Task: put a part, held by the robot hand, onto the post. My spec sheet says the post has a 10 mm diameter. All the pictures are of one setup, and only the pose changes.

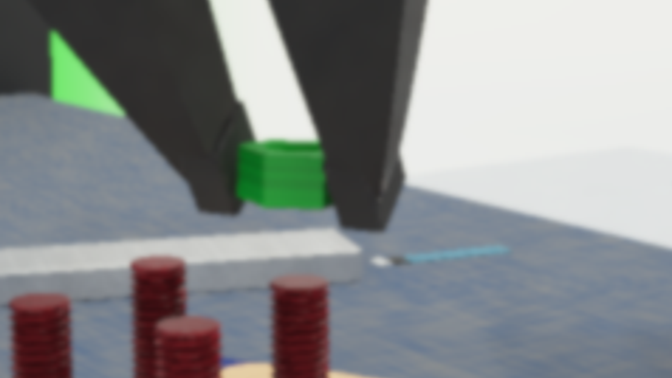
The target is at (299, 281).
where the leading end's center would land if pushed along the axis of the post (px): (295, 284)
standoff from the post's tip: 13.8 mm

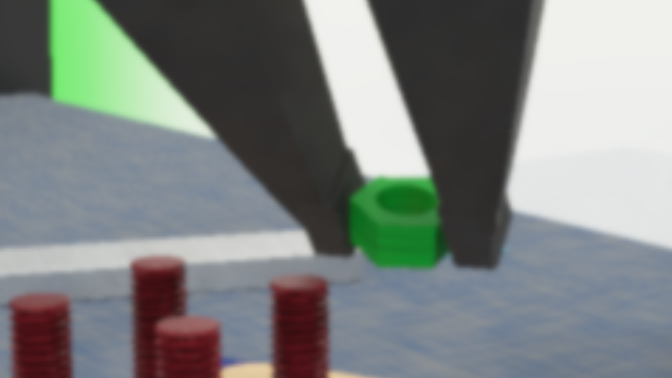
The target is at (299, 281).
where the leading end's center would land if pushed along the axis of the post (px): (404, 261)
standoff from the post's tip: 3.1 mm

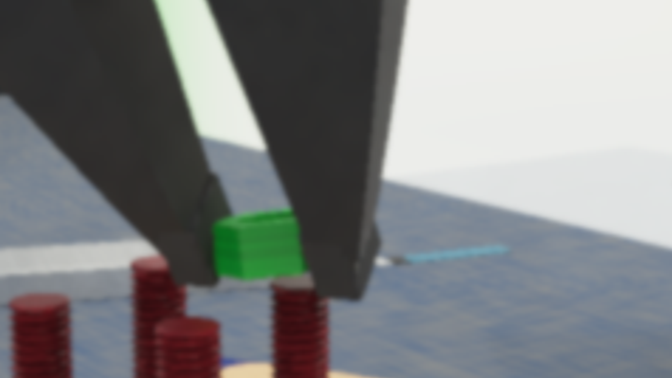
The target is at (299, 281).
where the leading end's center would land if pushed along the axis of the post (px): (275, 284)
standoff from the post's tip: 2.5 mm

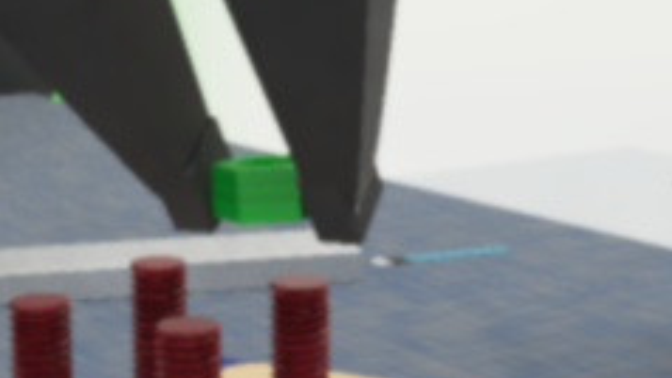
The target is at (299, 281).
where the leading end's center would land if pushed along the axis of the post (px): (274, 290)
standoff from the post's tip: 12.1 mm
